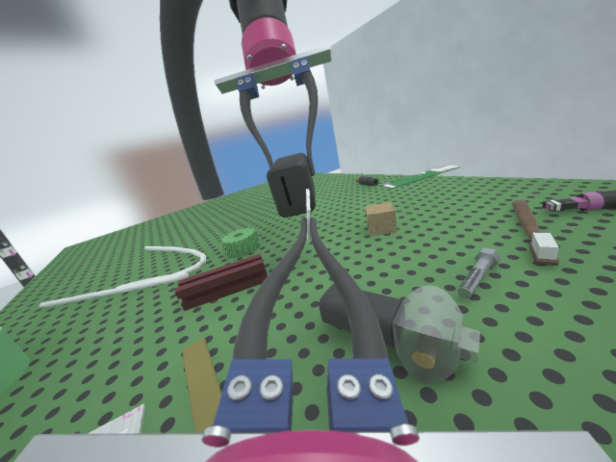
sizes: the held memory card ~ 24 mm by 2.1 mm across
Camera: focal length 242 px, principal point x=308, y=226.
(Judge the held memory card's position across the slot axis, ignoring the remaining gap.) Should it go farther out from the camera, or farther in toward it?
Farther in toward the camera, 2 mm.
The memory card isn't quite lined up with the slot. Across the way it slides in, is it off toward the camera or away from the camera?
away
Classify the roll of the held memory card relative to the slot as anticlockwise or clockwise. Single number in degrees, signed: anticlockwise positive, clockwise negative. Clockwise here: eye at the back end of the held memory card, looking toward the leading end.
-14
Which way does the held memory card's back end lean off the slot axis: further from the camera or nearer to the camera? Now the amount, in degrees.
7 degrees further
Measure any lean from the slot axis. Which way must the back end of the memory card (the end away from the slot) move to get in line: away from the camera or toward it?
Toward it
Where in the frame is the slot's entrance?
x=286, y=191
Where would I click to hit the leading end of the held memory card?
x=307, y=203
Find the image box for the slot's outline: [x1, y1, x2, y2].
[280, 175, 292, 205]
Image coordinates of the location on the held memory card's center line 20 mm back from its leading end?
x=308, y=217
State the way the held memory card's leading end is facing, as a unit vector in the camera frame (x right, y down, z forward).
[-0.02, -0.54, 0.84]
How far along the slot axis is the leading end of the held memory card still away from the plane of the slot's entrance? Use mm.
Hard to tell from this far: roughly 10 to 31 mm. A closer look would help.
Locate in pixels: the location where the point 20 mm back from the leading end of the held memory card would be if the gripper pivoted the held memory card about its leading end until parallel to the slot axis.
x=307, y=213
